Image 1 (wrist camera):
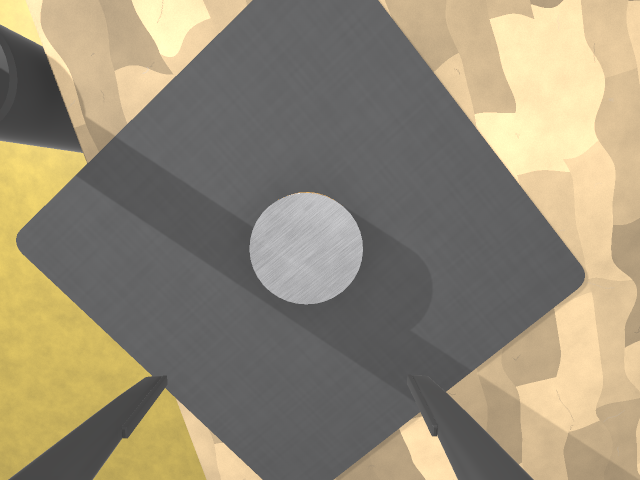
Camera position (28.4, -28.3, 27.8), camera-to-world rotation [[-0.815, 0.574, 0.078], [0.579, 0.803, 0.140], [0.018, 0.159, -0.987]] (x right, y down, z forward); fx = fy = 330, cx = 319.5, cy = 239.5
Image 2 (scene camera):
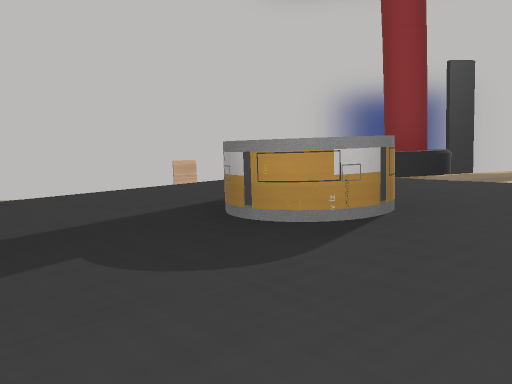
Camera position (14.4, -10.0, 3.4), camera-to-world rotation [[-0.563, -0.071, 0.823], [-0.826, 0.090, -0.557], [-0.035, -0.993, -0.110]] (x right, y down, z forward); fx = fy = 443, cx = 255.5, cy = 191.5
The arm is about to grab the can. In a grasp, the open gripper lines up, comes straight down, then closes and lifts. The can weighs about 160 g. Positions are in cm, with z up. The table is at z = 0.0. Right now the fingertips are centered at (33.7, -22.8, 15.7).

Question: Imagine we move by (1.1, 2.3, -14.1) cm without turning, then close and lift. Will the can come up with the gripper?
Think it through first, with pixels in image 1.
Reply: Open fingertips: (249, 308) and (364, 308)
Their height above the table: 1.6 cm
Way in: clear.
Between the pads: nothing. They close 0.9 cm to the side of it.
Answer: No.
